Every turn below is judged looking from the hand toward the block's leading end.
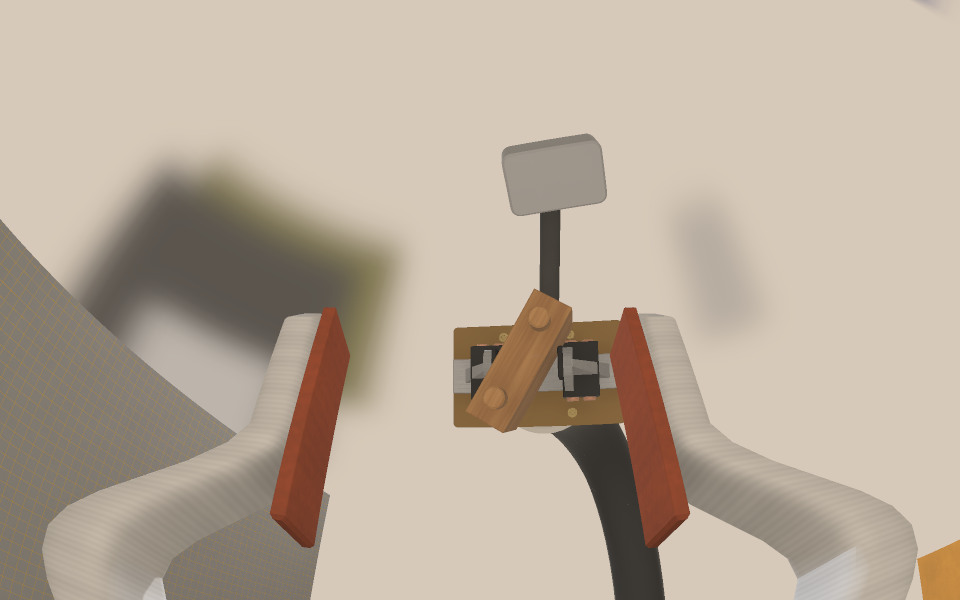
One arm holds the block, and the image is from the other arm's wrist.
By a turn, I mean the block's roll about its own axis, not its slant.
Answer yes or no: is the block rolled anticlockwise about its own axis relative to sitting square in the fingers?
Yes
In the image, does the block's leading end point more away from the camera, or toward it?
Toward
